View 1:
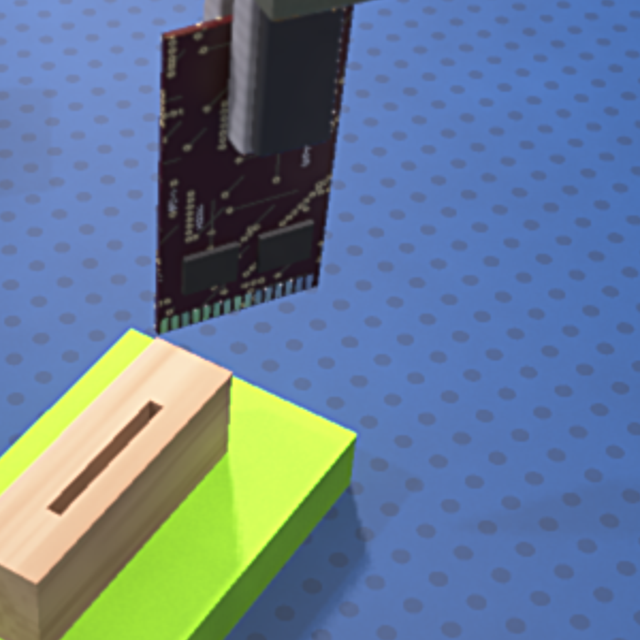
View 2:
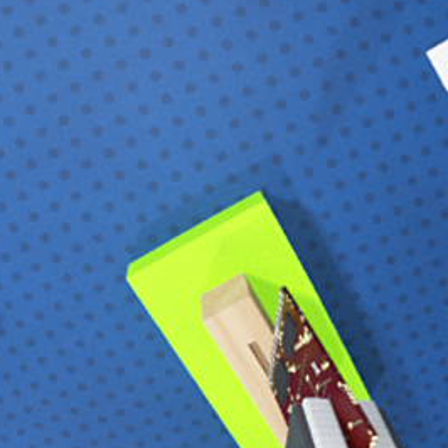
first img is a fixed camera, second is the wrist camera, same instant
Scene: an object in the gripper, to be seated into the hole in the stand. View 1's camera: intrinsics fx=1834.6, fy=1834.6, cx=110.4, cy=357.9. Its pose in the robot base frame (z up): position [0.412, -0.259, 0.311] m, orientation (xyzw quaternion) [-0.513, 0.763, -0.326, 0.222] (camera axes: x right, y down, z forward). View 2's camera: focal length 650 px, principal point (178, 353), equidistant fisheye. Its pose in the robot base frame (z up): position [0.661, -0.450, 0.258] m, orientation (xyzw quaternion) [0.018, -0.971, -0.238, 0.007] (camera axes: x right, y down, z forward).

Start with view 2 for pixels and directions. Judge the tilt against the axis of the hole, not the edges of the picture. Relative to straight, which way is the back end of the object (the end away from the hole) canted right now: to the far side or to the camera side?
Far side
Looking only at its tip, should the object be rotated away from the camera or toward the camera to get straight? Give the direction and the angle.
Away from the camera, 4.9°
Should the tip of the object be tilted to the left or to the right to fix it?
The tip should be tilted to the right.
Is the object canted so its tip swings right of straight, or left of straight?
Left
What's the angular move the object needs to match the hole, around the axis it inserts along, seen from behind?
33.8 degrees counterclockwise
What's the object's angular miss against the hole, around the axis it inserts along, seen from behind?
33.8 degrees clockwise
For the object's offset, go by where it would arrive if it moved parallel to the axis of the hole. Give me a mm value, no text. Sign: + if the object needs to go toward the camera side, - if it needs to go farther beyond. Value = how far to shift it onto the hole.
-27.6
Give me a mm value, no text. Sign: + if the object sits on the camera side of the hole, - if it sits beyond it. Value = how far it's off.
27.6
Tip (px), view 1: (236, 307)
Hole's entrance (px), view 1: (106, 456)
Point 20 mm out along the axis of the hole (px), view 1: (105, 376)
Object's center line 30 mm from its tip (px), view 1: (246, 190)
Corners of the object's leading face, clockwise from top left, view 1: (154, 329), (314, 280), (318, 286), (157, 335)
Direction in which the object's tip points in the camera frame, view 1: [0.00, 0.63, 0.78]
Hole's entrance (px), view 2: (274, 379)
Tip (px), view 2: (276, 334)
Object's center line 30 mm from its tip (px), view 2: (306, 392)
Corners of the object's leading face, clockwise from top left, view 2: (280, 285), (285, 285), (272, 380), (267, 380)
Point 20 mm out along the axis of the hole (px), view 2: (282, 411)
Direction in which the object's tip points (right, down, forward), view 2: [-0.12, -0.50, 0.85]
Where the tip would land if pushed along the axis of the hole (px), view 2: (266, 304)
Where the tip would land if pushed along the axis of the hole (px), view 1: (231, 396)
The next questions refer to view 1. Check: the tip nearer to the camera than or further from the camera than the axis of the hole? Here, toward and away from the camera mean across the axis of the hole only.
Further
